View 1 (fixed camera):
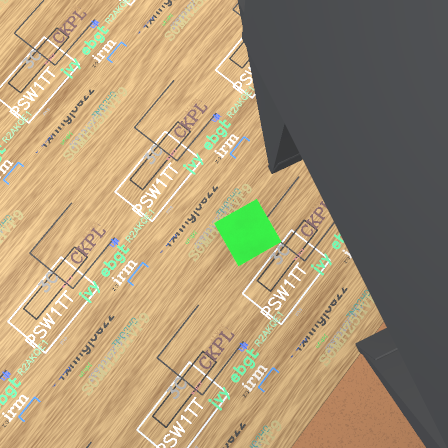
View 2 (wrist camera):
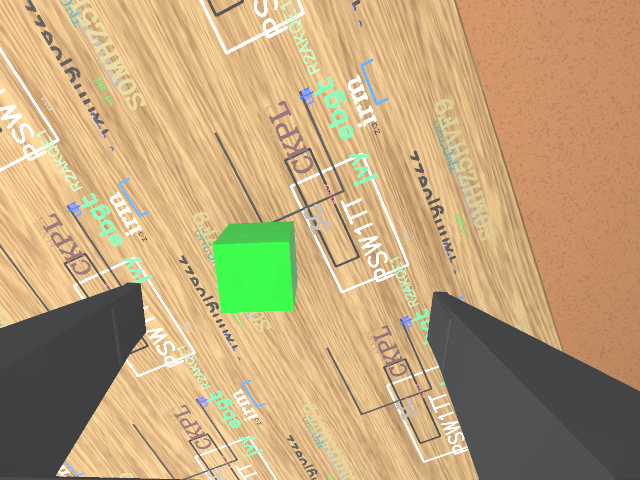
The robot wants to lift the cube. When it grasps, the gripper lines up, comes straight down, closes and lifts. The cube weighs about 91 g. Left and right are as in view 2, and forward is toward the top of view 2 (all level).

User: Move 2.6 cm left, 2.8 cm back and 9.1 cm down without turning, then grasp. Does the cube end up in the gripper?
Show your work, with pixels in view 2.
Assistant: Open fingertips: (170, 278) and (345, 283)
Their height above the table: 5.0 cm
Way in: clear.
Between the pads: nothing. They close 0.3 cm short of it.
Answer: No
